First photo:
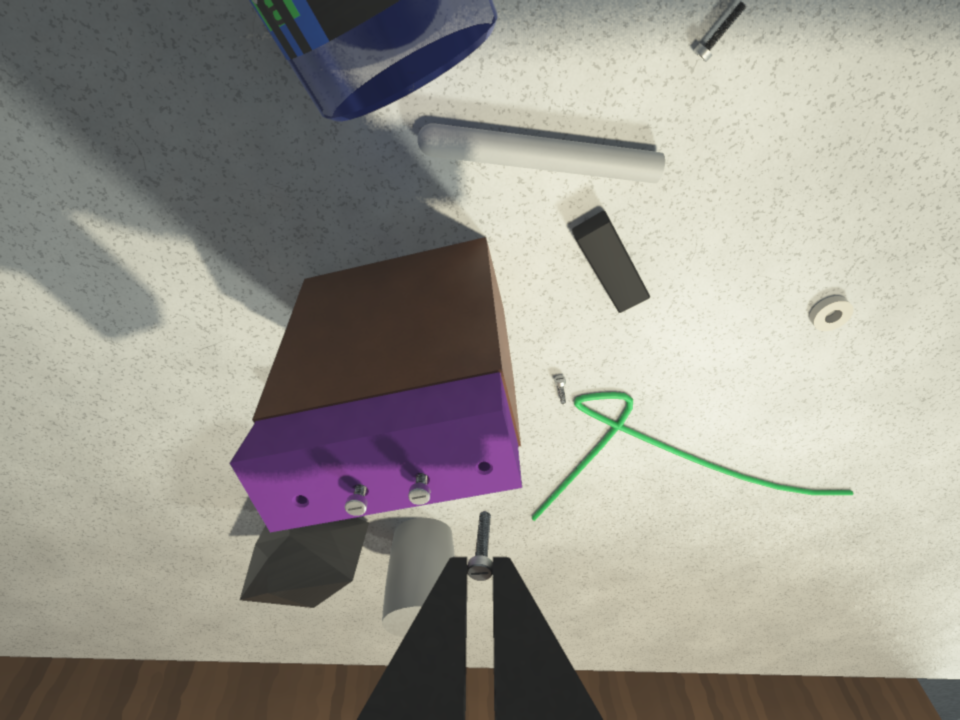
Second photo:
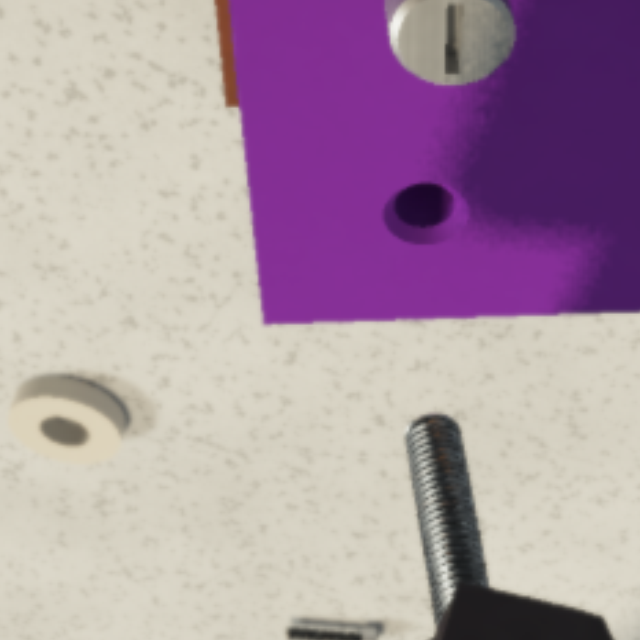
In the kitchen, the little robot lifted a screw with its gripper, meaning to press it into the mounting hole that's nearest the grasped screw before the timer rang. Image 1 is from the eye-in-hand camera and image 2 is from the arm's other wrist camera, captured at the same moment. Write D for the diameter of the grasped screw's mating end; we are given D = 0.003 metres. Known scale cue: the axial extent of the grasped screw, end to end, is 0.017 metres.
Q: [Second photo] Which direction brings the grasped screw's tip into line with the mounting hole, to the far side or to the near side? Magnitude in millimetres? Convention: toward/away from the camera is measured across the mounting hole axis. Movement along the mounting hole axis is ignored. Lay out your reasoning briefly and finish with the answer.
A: The second photo: tip at (432, 431), mounting hole at (426, 214)
The first photo: tip at (485, 514), mounting hole at (484, 468)
Let g be the gap along the axis, d the offset away from the second photo's camera, and s the offset to the right in the second photo
s ≈ -1.6 mm
In the second photo it looks 10.8 mm out along the axis: 0.71 g + 0.7 d + 0.01 s = 10.8
In the first photo it looks 0.1 mm across the axis (right is positive): 0.94 d - 0.34 s = 0.1
Solving: g = 15.7 mm, d = -0.5 mm
=> 0.5 mm to the far side

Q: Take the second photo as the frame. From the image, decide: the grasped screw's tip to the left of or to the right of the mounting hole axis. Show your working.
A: Tip at (432, 431), mounting hole at (426, 214)
Gap along the axis ≈ 15.6 mm
Pushed straight in, it lands at (396, 211)
Its miss has a component of 28.9 px left
Scale that way ≈ 17.91 px/mm
Offset = 28.9 / 17.91 = 1.6 mm
=> left
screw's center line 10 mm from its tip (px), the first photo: (482, 547)
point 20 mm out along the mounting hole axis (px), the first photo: (484, 523)
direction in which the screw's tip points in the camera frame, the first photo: [0.08, -0.50, 0.86]
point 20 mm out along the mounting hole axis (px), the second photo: (476, 500)
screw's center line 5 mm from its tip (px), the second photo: (445, 504)
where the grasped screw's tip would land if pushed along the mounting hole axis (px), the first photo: (484, 472)

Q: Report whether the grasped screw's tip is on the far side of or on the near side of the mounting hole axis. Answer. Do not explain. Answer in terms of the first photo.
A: far side

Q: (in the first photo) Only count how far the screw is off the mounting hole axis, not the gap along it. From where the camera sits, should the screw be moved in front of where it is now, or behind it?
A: in front
